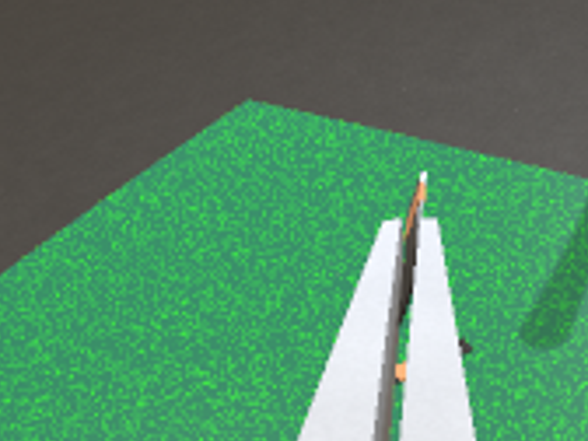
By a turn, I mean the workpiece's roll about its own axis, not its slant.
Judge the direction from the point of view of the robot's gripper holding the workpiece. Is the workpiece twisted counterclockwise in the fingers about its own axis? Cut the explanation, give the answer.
no
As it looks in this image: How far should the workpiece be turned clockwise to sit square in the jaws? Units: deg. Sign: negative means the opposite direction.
-18
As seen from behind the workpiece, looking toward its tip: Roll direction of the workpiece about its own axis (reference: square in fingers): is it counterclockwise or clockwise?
clockwise
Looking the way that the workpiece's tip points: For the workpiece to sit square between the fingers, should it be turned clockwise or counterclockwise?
counterclockwise
